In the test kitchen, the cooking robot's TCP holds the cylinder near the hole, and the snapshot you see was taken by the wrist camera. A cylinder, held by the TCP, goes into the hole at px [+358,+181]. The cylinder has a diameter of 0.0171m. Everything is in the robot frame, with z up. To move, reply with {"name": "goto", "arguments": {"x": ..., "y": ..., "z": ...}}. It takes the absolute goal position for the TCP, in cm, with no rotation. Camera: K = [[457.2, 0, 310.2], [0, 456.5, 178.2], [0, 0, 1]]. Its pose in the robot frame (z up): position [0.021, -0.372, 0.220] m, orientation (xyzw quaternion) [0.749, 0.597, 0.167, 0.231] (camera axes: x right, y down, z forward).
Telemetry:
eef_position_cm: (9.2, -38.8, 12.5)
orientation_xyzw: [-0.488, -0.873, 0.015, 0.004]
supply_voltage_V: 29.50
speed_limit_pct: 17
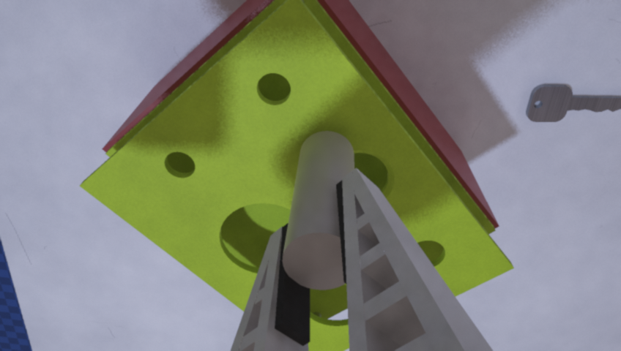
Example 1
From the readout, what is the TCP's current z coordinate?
12.5
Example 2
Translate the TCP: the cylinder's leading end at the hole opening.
{"name": "goto", "arguments": {"x": 10.6, "y": -38.0, "z": 12.2}}
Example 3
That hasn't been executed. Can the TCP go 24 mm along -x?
{"name": "goto", "arguments": {"x": 6.8, "y": -38.8, "z": 12.5}}
